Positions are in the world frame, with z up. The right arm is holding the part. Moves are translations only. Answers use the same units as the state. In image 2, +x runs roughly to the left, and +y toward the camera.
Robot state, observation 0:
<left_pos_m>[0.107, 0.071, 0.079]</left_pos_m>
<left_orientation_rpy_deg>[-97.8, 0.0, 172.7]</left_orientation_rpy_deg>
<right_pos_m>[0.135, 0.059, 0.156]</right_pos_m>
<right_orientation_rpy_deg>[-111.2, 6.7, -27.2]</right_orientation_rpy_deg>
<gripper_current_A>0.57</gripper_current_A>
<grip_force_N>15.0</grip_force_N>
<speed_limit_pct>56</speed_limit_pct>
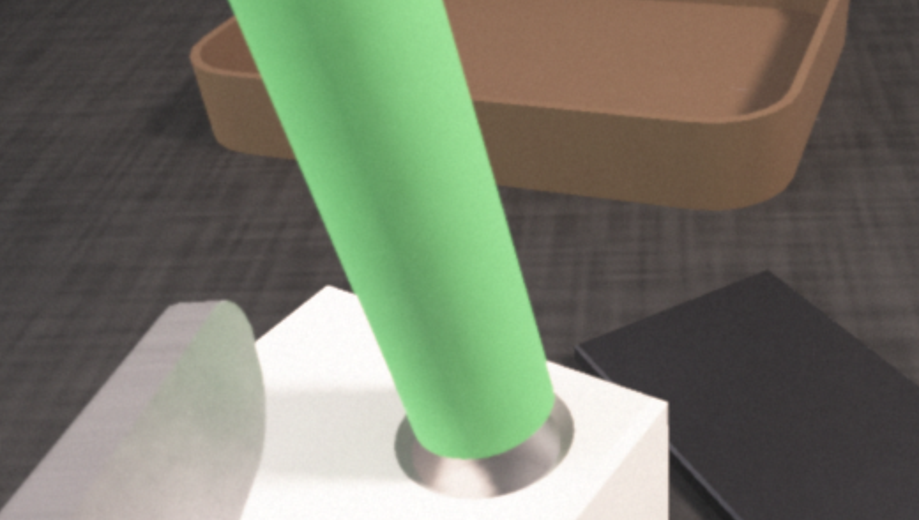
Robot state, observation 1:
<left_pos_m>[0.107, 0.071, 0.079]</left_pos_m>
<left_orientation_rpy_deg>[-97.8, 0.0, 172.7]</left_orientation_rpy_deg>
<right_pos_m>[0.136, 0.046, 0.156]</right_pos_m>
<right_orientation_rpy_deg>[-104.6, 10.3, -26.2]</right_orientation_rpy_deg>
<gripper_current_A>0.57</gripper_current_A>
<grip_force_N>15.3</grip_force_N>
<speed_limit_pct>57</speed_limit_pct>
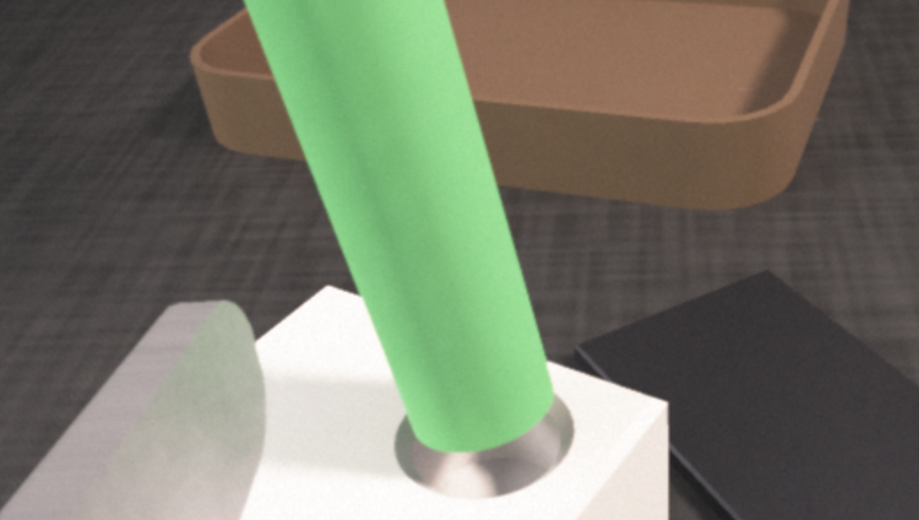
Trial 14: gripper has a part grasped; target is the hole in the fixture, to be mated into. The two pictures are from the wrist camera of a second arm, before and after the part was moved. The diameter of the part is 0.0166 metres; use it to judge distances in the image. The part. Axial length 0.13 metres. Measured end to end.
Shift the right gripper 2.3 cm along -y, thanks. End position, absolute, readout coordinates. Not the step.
[0.136, 0.023, 0.156]
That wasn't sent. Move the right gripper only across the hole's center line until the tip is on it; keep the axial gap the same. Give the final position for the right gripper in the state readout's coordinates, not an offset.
[0.136, 0.046, 0.156]
